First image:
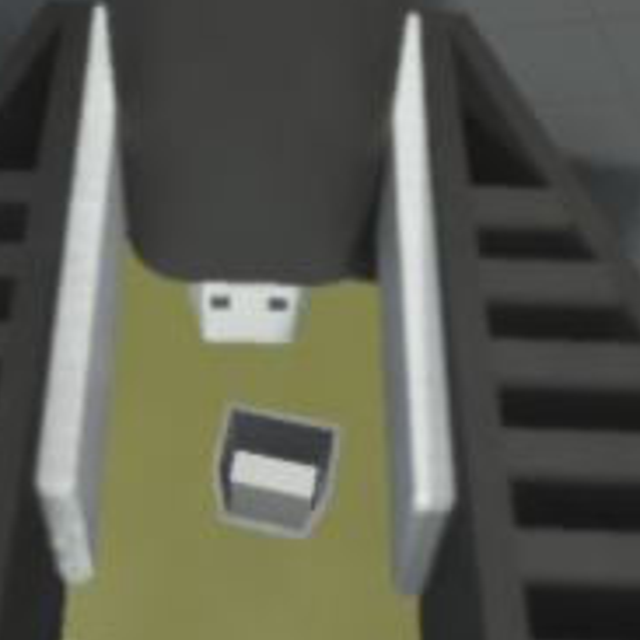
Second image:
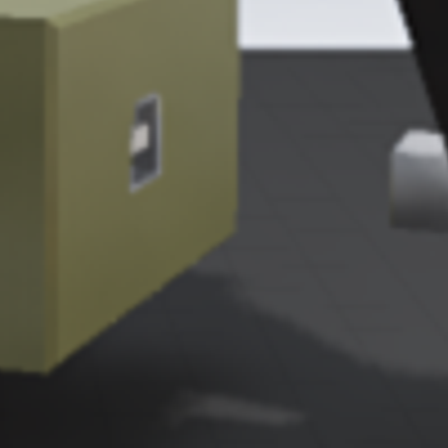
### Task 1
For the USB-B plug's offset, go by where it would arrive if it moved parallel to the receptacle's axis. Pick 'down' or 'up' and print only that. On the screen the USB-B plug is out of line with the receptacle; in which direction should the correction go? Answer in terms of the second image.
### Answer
up
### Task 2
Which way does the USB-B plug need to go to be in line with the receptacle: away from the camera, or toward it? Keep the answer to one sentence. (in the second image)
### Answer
It needs to go toward the camera.
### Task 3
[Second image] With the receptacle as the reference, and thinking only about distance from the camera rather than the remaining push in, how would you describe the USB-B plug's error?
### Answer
Further from the camera than the target
